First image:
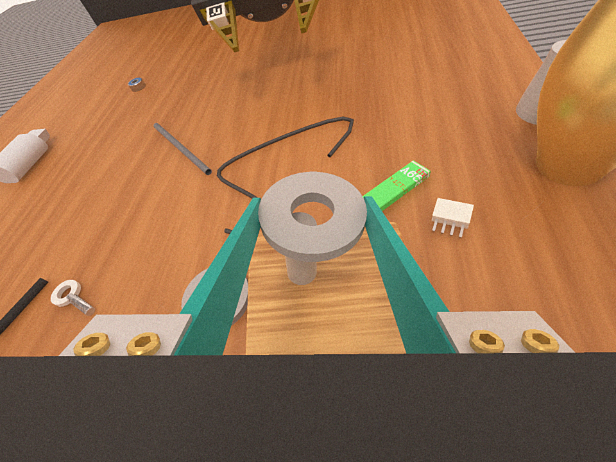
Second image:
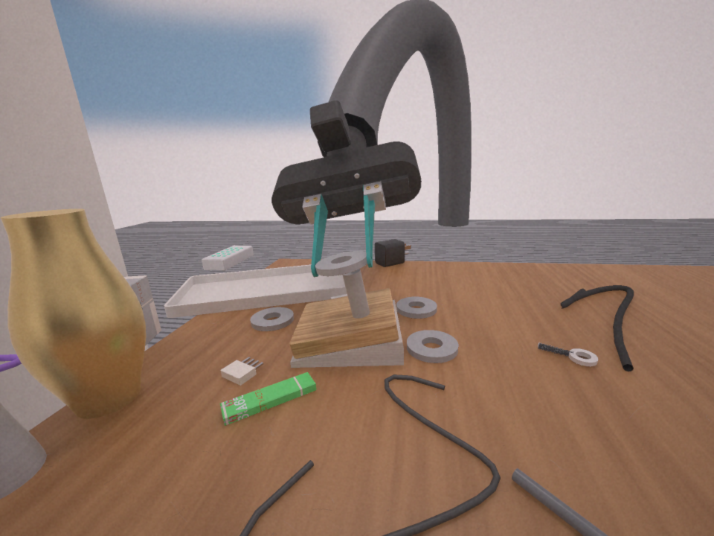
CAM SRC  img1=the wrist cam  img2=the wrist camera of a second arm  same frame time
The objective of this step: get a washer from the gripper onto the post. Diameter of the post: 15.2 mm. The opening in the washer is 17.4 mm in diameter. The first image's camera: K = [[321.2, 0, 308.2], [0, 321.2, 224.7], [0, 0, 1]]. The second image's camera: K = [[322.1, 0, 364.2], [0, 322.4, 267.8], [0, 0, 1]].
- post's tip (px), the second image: (351, 271)
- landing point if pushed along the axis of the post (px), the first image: (312, 226)
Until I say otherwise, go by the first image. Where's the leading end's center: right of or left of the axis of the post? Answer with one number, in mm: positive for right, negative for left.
+5.8
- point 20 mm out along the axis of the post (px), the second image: (345, 248)
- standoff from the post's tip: 5.7 mm
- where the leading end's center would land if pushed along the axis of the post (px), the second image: (344, 272)
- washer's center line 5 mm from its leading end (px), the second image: (341, 260)
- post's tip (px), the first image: (298, 225)
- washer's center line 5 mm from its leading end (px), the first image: (312, 209)
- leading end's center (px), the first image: (312, 217)
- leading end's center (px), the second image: (342, 266)
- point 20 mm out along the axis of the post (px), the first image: (296, 192)
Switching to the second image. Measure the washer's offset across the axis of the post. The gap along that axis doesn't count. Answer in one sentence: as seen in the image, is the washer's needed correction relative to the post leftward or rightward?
Its needed correction is rightward.
